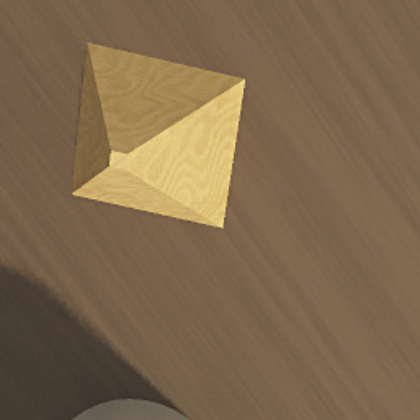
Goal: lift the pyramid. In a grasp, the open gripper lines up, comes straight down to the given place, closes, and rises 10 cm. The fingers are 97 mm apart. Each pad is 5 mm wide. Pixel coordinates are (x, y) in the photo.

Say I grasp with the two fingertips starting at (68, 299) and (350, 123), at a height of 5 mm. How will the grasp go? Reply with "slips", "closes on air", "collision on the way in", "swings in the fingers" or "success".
slips
